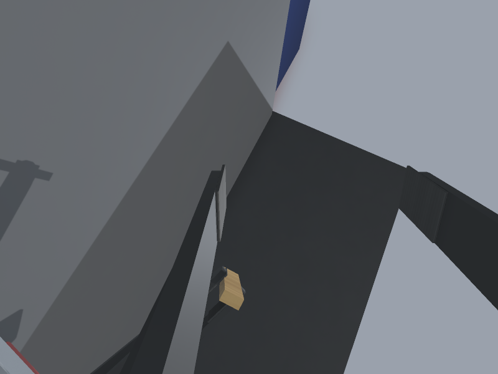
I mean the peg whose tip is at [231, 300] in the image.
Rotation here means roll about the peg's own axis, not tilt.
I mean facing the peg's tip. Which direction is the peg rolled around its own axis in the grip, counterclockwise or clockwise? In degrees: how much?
Counterclockwise, 20 deg
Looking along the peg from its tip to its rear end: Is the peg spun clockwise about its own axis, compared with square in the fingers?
No
